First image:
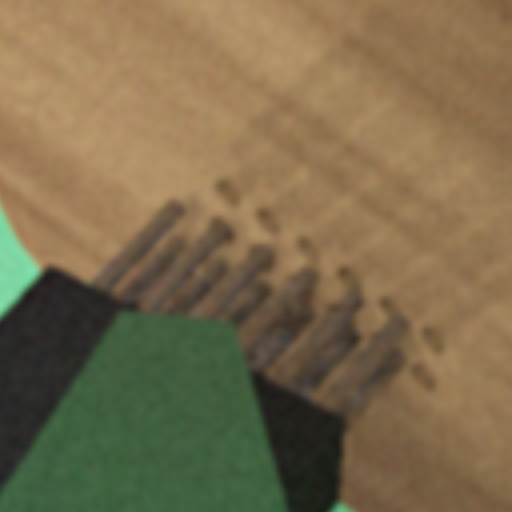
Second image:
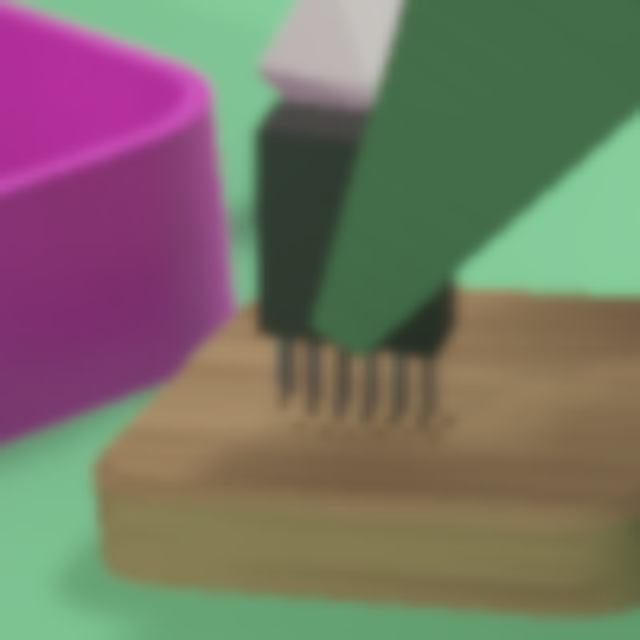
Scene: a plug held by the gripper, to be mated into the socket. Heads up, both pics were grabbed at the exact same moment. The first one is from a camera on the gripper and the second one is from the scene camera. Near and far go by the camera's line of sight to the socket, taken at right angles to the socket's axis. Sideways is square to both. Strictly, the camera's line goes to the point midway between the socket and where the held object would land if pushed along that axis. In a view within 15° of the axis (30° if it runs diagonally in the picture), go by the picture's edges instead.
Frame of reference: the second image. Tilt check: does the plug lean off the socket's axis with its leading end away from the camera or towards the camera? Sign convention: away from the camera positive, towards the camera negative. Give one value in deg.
6

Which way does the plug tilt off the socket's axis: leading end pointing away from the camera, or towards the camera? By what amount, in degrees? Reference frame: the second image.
6° away

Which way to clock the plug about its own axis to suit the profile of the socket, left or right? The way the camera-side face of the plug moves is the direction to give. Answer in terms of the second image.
Left

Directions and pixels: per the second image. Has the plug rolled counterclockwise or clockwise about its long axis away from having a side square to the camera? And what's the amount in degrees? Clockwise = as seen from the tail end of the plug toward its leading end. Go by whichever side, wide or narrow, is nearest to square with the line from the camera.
16° clockwise

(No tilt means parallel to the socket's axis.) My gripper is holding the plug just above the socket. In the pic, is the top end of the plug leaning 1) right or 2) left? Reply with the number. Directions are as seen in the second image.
1

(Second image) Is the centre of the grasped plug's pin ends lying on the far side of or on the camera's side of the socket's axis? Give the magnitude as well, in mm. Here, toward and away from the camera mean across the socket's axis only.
0.5 mm to the far side

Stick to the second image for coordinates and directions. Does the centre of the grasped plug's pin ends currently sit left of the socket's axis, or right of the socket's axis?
Left

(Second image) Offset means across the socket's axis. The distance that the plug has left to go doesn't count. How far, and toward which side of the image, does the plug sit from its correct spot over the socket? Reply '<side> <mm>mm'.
left 1.3mm
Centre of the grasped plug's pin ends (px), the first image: [287, 281]
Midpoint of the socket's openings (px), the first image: [323, 285]
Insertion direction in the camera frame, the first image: [0.62, -0.53, 0.58]
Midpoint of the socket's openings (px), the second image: [373, 423]
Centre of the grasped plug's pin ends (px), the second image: [357, 411]
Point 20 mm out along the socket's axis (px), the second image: [350, 203]
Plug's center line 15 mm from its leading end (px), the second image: [355, 253]
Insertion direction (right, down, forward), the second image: [0.10, 0.98, 0.14]
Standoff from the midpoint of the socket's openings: 1.1 mm
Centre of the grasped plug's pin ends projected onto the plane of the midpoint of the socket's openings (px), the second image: [358, 422]
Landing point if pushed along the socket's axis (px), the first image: [301, 269]
